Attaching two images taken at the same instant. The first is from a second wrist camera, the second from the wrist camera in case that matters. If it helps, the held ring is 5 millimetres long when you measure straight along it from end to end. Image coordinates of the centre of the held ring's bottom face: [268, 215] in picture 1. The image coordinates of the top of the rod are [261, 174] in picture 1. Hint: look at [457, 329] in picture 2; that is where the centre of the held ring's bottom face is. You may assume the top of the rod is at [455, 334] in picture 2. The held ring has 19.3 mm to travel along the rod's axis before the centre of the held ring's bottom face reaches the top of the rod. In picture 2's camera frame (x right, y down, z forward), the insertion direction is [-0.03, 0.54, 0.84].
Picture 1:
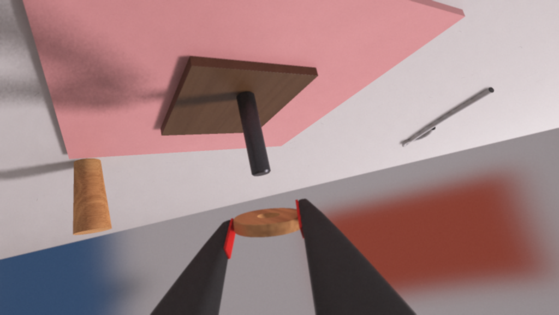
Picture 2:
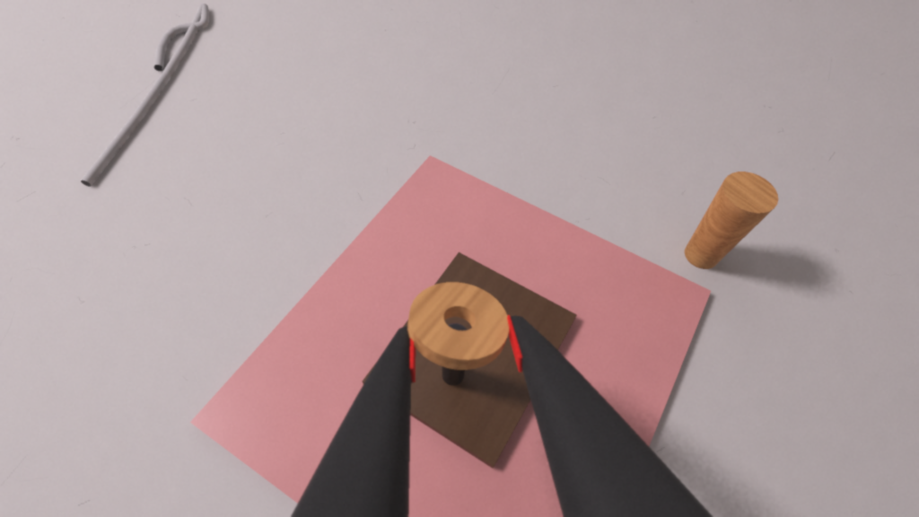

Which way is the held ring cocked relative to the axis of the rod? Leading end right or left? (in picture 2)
Left

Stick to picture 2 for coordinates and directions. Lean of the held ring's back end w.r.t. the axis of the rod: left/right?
Right
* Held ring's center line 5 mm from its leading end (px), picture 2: [459, 318]

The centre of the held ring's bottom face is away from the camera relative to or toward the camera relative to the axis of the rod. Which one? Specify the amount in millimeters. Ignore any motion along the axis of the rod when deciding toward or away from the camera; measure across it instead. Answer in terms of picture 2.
Toward, 7 mm

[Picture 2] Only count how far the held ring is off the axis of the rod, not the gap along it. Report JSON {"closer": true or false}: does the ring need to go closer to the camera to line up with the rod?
{"closer": false}
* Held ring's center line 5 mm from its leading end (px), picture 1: [269, 226]
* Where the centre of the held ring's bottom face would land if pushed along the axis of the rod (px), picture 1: [259, 171]
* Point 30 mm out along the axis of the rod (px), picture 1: [275, 240]
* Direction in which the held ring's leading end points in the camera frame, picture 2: [-0.16, 0.73, 0.66]
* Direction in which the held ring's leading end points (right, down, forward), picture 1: [-0.09, -1.00, -0.03]

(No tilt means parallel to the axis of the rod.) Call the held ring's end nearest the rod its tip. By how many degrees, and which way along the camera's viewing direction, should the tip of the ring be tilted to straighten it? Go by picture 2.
15.4° away from the camera

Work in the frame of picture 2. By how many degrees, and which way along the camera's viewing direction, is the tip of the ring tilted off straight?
15.4° toward the camera
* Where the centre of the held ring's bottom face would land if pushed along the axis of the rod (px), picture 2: [455, 353]
